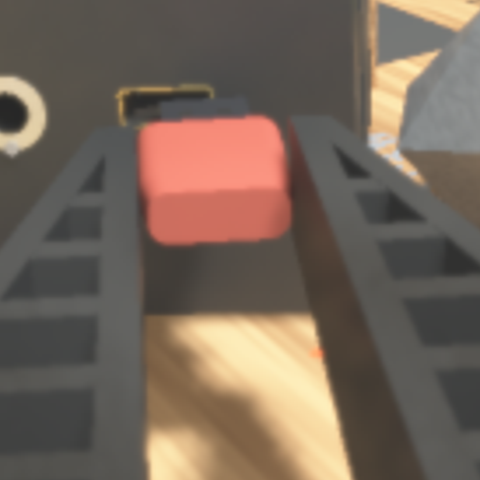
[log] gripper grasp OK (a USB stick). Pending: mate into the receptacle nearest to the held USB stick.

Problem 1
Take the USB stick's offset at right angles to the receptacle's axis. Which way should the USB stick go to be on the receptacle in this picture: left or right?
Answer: left

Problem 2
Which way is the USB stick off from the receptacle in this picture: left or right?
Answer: right

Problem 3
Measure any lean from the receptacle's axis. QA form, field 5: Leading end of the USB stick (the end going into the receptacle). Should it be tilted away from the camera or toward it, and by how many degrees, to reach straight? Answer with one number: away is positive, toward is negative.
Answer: -4.3°

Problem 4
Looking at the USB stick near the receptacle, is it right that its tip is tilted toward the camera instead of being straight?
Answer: No

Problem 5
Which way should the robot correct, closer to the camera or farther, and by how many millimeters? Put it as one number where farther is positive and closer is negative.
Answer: +2 mm

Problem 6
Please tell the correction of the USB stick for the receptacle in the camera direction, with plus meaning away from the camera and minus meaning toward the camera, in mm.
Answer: +2 mm

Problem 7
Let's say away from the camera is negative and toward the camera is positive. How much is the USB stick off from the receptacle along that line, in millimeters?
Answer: +2 mm

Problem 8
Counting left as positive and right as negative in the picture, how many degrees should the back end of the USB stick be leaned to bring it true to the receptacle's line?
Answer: 8.8°

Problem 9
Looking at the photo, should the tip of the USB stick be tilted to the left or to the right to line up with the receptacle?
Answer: To the right.

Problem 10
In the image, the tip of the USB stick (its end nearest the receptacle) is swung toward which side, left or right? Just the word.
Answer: left
